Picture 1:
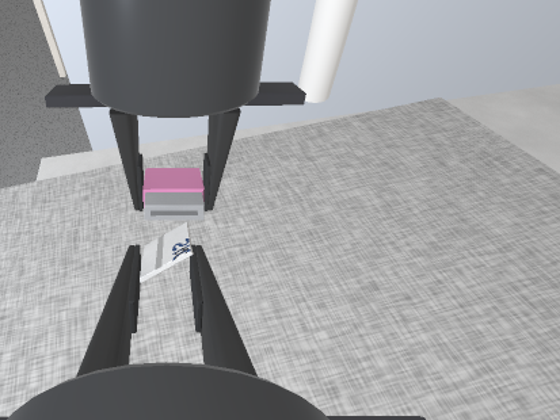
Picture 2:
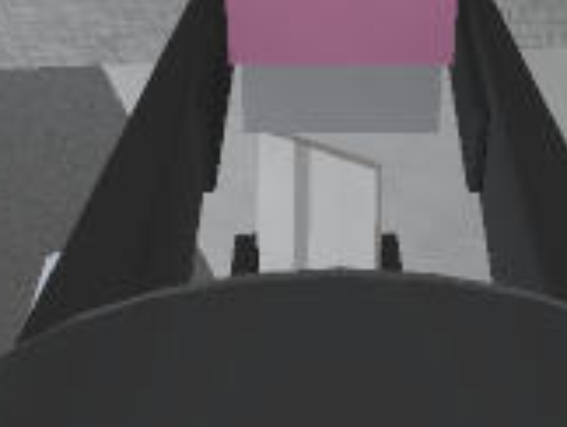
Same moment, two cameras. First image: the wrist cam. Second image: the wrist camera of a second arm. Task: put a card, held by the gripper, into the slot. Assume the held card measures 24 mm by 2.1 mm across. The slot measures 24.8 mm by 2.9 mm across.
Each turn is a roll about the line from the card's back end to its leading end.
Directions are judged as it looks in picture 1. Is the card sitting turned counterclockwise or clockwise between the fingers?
counterclockwise
